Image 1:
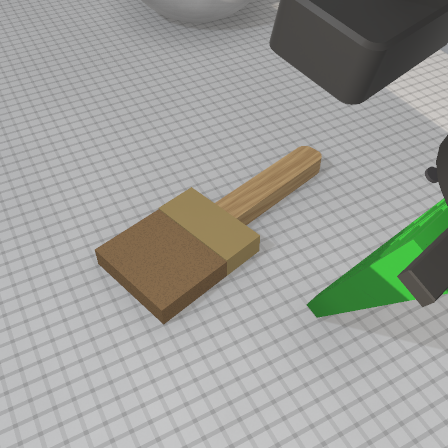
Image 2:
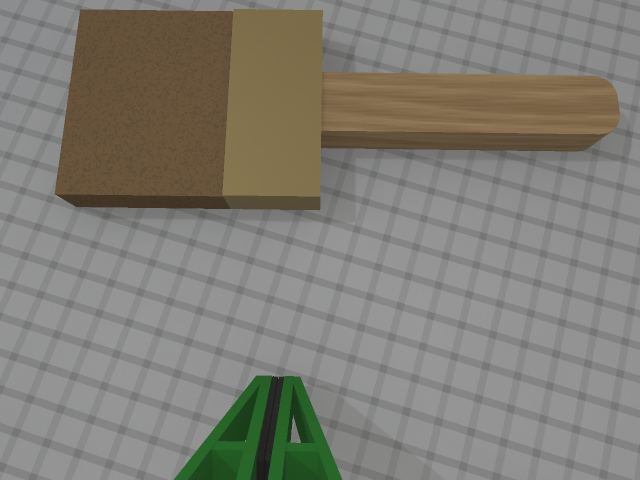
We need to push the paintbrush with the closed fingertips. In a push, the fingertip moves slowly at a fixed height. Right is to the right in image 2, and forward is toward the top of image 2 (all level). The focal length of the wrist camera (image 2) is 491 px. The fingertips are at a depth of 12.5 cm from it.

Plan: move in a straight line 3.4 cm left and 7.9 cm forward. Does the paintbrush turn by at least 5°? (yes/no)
yes

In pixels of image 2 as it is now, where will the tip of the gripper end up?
(164, 106)

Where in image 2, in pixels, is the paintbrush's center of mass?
(287, 110)
